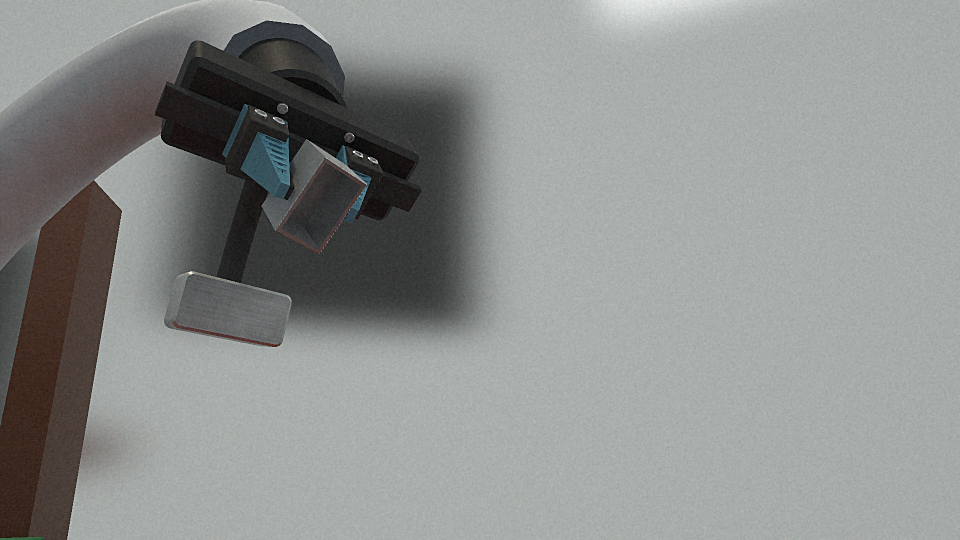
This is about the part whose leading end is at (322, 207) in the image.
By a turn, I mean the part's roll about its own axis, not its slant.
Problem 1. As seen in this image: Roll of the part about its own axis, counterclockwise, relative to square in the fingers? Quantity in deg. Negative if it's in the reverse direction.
-11
